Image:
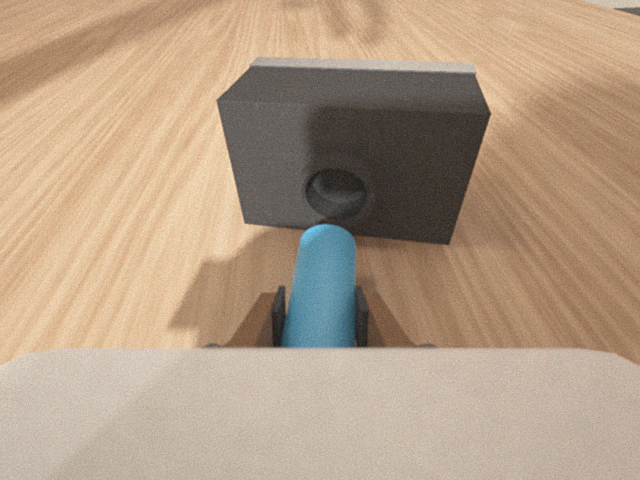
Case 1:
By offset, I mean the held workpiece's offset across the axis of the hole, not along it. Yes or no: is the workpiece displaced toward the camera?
No

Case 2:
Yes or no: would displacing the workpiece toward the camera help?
Yes

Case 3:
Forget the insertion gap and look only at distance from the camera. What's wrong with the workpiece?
Too far from the camera.

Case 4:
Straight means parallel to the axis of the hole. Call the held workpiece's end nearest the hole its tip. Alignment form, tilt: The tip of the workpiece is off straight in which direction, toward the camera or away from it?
The tip is off straight by 2° away from the camera.

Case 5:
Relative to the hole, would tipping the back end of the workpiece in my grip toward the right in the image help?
No

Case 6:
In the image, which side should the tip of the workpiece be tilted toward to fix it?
Right
